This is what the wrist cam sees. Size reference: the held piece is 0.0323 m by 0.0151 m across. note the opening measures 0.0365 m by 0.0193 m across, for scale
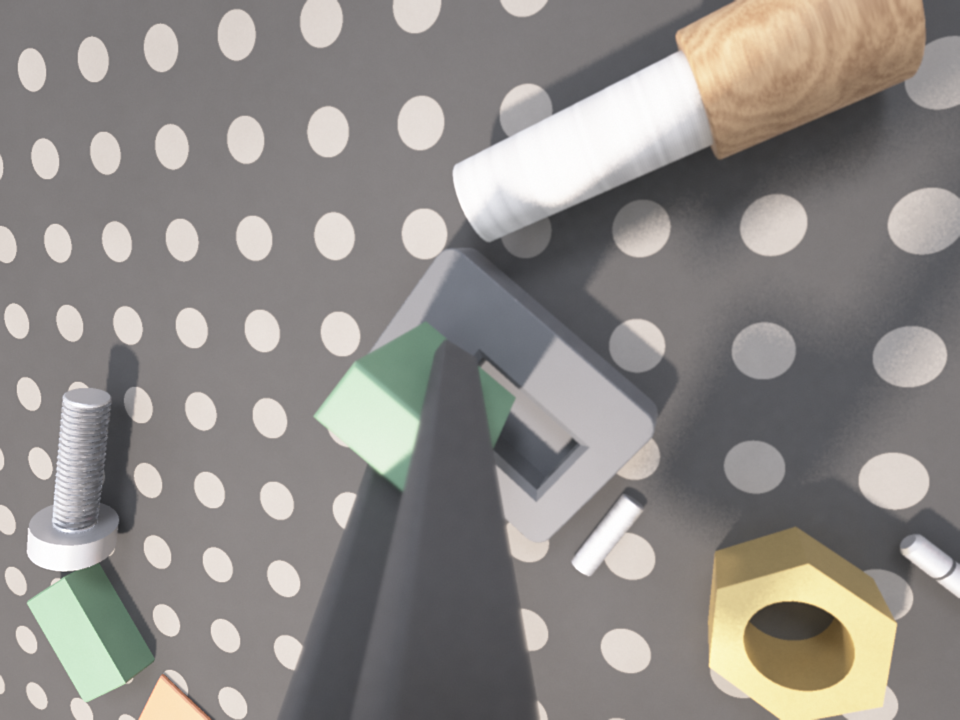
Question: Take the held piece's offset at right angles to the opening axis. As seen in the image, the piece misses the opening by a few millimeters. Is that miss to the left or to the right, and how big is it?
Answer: To the left, 14.1 mm
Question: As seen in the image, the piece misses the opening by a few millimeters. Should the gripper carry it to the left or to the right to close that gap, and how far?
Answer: To the right, 14.1 mm
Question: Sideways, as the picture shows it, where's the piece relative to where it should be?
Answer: Too far left
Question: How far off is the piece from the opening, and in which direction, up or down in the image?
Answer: 13.7 mm up
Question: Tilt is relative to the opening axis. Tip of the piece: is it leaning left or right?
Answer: Left.
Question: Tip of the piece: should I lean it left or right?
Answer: Right.
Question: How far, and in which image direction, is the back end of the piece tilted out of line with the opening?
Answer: 9° to the right
